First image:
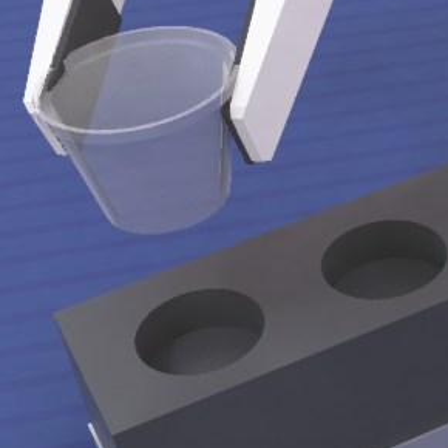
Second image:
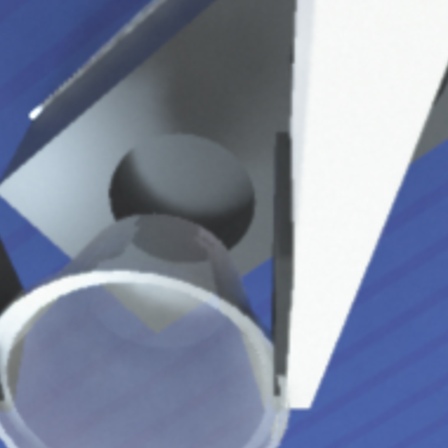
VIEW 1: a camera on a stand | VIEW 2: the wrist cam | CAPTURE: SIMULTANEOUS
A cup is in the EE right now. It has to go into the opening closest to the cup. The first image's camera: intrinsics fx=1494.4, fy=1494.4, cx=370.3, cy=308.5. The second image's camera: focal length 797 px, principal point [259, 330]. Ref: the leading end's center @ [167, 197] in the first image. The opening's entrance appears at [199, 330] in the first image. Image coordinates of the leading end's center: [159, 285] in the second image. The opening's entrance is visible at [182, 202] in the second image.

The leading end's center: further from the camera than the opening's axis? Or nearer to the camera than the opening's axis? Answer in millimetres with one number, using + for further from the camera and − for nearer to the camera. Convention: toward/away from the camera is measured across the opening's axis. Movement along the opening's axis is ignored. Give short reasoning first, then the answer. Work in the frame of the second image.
The second image: leading end at [159, 285], opening at [182, 202]
The first image: leading end at [167, 197], opening at [199, 330]
Let g be the gap along the axis, d the offset away from the second image's camera, and s the offset to the right in the second image
s ≈ -1.3 mm
In the second image it looks 11.7 mm out along the axis: 0.49 g + 0.87 d + 0.01 s = 11.7
In the first image it looks 24.0 mm out along the axis: 0.78 g - 0.48 d - 0.4 s = 24.0
Solving: g = 28.5 mm, d = -2.6 mm
=> -2.6
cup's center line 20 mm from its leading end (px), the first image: [141, 97]
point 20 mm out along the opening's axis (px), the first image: [176, 245]
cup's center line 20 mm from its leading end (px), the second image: [140, 379]
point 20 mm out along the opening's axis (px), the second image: [172, 268]
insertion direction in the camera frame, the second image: [0.00, -0.62, 0.79]
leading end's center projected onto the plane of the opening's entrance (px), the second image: [176, 186]
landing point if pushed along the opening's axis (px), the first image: [200, 320]
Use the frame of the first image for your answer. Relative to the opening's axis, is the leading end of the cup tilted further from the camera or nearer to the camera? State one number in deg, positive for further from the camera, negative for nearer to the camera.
-2
